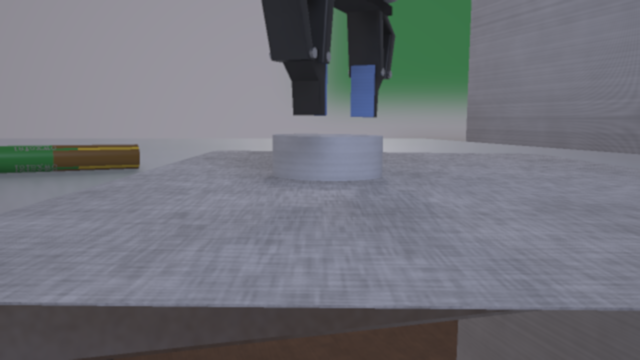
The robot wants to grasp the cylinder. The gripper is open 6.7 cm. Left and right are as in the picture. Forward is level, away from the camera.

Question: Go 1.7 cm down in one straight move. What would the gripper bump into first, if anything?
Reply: The cylinder
